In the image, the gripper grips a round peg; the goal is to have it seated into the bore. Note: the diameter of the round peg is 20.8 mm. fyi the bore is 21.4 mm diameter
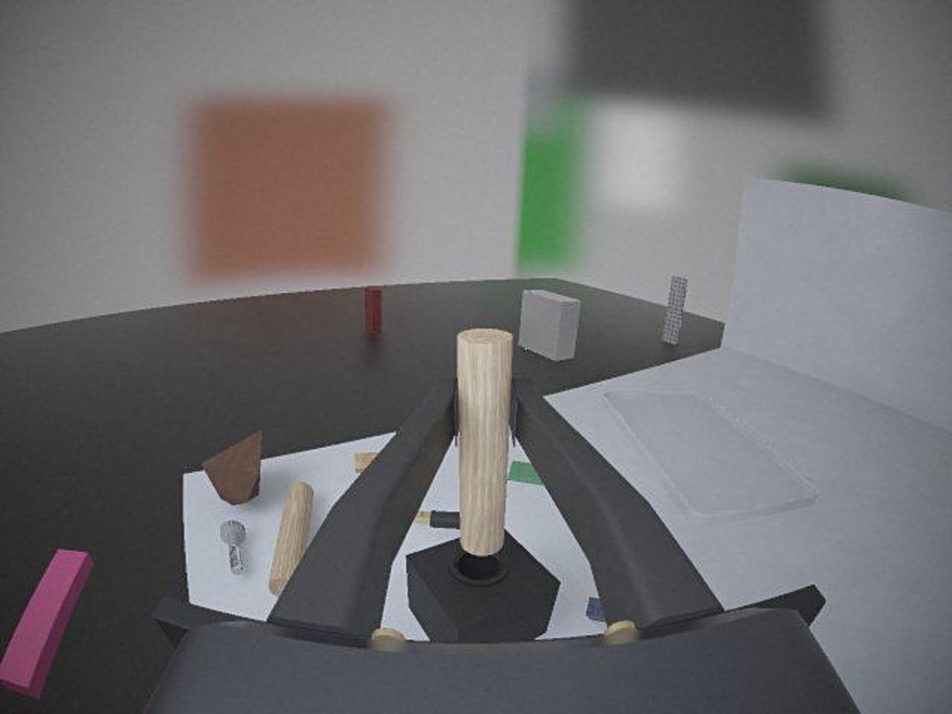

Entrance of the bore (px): (478, 562)
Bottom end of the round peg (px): (482, 540)
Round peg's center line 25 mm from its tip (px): (482, 501)
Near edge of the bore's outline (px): (477, 577)
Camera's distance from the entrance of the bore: 22.8 cm
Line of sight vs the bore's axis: 44°
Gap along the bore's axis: 17.3 mm
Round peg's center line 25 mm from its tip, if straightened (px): (485, 500)
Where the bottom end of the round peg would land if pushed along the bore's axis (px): (479, 565)
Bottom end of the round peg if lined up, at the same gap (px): (481, 538)
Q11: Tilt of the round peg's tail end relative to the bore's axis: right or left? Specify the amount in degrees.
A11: 3° left
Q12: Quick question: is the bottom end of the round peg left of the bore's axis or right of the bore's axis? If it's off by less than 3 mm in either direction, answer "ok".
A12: ok
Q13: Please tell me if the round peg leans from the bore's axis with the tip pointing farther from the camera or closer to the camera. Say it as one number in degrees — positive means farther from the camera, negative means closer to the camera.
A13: 1
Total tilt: 3°
